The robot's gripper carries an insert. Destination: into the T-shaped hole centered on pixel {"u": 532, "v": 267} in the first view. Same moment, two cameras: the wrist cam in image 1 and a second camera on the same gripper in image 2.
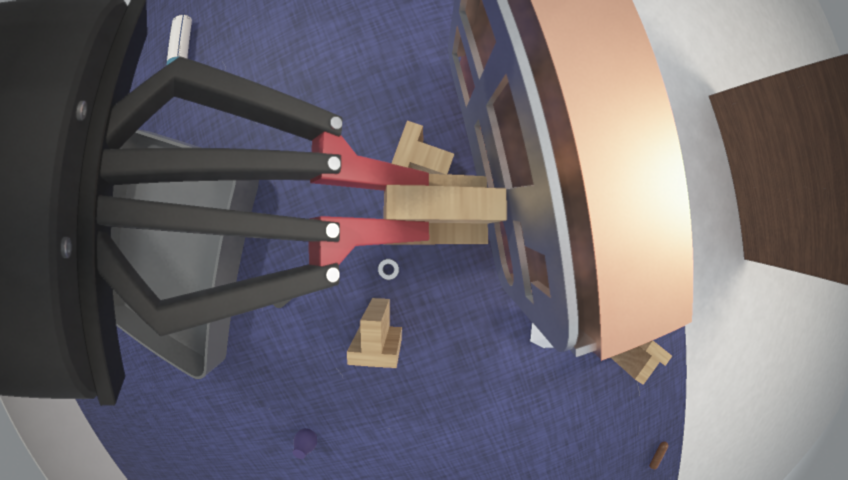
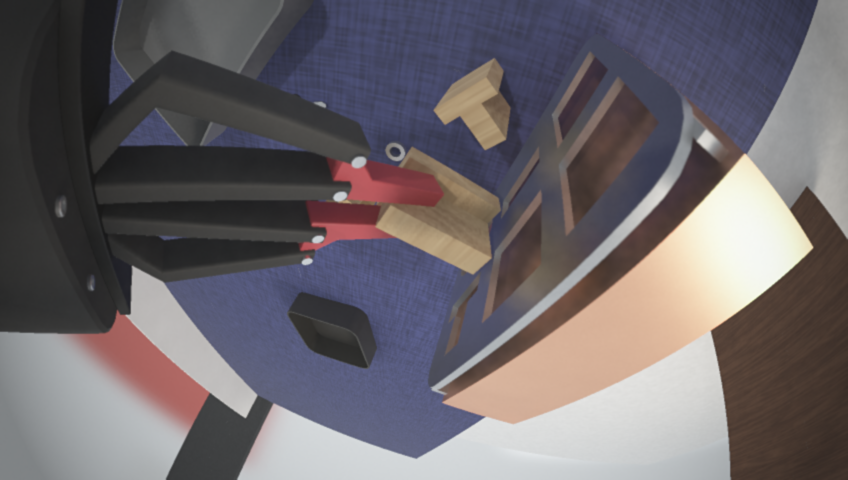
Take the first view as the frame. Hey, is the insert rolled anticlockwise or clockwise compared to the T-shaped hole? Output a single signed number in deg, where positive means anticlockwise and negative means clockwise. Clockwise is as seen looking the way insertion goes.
6

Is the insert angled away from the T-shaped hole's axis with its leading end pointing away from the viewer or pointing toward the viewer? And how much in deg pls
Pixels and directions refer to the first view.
12° away

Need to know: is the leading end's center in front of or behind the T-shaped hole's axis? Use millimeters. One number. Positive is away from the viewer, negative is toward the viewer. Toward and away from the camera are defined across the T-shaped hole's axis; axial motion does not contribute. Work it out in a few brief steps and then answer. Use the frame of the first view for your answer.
The first view: leading end at (492, 208), T-shaped hole at (532, 267)
The second view: leading end at (480, 241), T-shaped hole at (459, 318)
Let g be the gap along the axis, d the offset away from the first view's camera, and s the offset downward in the first view
s ≈ -28.0 mm
In the first view it looks 11.3 mm out along the axis: 0.96 g + 0.27 d + 0.03 s = 11.3
In the second view it looks -37.5 mm across the axis (down is positive): -0.74 d + 0.67 s = -37.5
Solving: g = 5.5 mm, d = 25.3 mm
=> 25.3

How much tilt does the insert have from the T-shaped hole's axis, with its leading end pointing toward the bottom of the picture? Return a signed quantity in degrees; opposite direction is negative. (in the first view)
12
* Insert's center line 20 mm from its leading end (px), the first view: (450, 207)
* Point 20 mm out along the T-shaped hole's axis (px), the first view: (483, 278)
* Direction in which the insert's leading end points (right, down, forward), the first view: [0.99, 0.00, 0.16]
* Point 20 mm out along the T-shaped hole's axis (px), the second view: (420, 301)
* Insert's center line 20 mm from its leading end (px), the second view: (445, 222)
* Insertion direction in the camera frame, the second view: [0.91, 0.41, 0.04]
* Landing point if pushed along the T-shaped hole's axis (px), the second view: (490, 245)
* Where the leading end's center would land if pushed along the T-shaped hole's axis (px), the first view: (503, 205)

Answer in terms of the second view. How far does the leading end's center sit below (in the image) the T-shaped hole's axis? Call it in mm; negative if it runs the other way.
-37.7

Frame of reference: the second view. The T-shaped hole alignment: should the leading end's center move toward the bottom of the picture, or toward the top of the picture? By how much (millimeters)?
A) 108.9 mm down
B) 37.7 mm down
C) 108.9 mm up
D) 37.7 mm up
B
